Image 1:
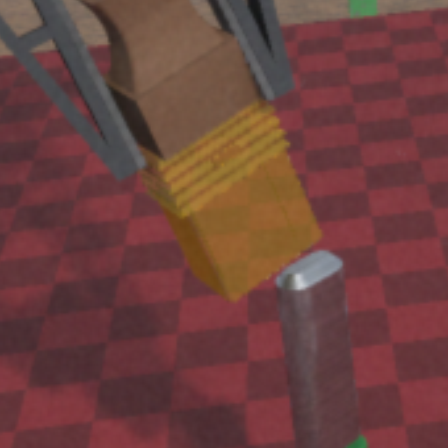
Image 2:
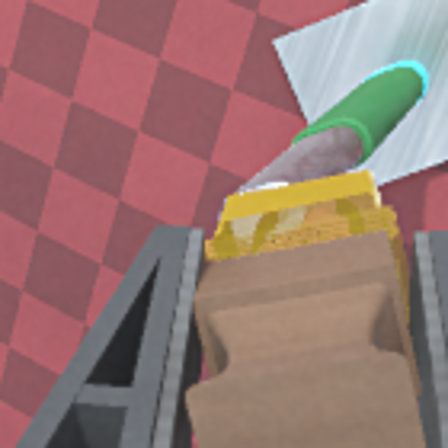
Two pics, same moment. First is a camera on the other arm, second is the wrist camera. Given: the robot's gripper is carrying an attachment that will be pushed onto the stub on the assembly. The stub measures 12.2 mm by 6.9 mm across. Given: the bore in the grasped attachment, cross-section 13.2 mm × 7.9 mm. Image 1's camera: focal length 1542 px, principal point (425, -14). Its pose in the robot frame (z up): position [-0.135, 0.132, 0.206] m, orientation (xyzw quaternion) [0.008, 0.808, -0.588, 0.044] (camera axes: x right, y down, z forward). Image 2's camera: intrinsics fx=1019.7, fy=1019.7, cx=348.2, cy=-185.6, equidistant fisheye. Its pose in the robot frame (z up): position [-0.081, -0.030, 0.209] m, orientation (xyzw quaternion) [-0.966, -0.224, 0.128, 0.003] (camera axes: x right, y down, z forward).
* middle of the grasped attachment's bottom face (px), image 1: (258, 256)
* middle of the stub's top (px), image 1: (308, 262)
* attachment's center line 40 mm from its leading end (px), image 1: (161, 45)
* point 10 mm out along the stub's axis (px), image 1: (301, 205)
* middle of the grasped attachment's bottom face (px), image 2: (309, 230)
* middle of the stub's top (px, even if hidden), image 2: (256, 217)
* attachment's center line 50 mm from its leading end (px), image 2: (307, 412)
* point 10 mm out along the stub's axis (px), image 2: (228, 243)
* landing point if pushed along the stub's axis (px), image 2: (317, 221)
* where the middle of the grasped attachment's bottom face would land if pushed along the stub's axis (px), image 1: (261, 276)

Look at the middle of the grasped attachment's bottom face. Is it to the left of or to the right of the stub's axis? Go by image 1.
left

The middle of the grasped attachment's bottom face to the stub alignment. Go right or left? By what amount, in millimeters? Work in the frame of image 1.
right, 7.5 mm

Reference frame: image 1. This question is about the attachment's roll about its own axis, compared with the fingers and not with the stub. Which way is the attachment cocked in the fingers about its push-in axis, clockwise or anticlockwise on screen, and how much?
anticlockwise, 12.3°

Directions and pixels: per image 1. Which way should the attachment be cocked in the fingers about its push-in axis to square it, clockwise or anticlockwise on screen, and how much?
clockwise, 12.3°

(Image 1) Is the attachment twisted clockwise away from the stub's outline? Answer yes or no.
Yes

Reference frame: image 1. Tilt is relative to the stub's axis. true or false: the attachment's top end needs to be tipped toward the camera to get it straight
false

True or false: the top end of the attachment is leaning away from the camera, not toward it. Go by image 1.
False

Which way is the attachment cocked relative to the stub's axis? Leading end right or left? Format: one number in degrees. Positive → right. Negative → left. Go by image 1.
14.5

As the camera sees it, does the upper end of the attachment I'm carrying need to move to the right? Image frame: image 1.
Yes

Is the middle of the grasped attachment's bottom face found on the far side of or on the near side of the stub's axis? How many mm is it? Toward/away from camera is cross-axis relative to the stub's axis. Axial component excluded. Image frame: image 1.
near side, 2.4 mm

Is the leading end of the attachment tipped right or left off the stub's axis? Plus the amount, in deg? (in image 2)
left, 16.1°

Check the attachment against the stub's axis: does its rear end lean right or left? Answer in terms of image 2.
right
